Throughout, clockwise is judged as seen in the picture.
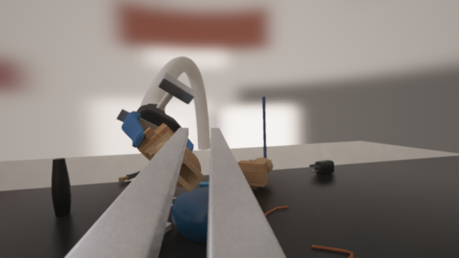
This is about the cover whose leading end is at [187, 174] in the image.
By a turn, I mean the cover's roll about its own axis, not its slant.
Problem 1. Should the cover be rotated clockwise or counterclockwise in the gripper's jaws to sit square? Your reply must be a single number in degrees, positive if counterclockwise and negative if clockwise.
+20
